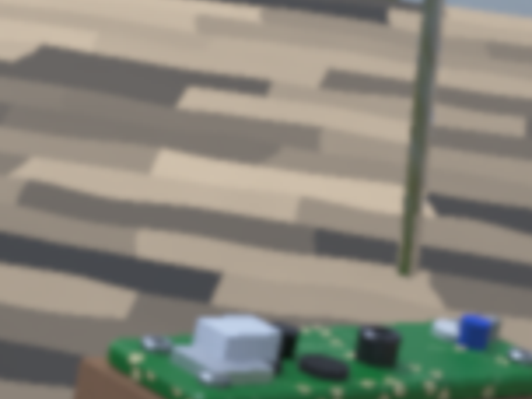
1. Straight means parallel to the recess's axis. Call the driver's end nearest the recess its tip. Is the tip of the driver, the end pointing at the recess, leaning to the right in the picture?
Yes

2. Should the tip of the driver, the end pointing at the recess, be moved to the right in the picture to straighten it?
No

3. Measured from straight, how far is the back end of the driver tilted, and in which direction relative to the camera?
6°, toward the camera

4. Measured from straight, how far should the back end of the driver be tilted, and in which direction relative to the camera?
6°, away from the camera

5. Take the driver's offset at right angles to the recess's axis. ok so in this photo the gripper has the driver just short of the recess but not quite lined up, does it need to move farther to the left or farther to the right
farther to the left

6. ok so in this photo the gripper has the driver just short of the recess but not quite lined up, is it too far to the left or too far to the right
too far to the right
